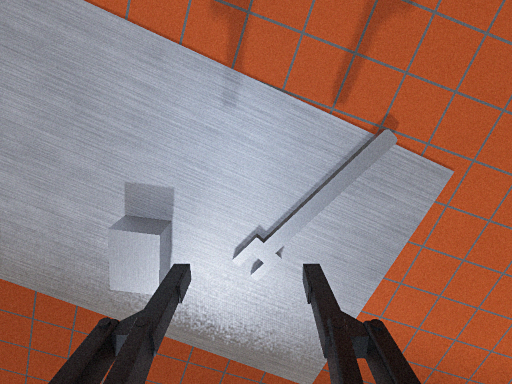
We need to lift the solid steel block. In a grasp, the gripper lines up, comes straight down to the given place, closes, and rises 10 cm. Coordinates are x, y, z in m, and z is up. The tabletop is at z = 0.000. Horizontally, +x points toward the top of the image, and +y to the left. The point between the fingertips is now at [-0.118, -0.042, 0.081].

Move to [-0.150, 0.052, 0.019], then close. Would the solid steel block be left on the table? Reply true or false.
false
